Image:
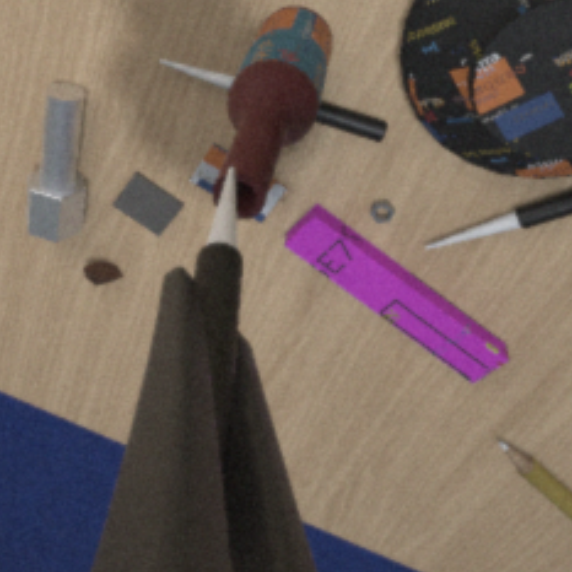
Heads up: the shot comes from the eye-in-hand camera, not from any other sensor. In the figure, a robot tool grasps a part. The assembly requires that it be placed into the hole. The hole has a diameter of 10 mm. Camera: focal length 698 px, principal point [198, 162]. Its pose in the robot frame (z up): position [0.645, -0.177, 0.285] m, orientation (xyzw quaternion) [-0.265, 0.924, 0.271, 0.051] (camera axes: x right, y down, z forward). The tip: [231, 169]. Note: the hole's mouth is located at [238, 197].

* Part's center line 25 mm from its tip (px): [225, 218]
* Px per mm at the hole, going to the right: 3.7
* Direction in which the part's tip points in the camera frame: [0.10, -0.45, 0.89]
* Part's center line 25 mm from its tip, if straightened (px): [210, 221]
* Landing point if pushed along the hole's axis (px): [232, 169]

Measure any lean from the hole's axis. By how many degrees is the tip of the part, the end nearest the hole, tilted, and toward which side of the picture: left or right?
7° to the left

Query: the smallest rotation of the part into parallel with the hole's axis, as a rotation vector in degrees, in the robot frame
[-6, 6, 0]

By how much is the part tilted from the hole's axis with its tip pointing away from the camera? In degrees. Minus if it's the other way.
5

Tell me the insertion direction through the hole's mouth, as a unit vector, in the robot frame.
[0.00, 0.00, -1.00]

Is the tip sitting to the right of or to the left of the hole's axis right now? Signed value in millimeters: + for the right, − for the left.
-4.2

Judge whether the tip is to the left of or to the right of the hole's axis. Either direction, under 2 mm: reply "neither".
Left

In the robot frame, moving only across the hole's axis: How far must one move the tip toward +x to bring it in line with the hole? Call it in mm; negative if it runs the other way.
-5.7

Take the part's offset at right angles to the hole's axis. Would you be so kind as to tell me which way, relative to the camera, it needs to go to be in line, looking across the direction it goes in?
Away from the camera

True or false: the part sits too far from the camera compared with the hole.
False

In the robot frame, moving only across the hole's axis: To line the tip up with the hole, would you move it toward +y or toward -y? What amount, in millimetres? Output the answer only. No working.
6.4 mm +y
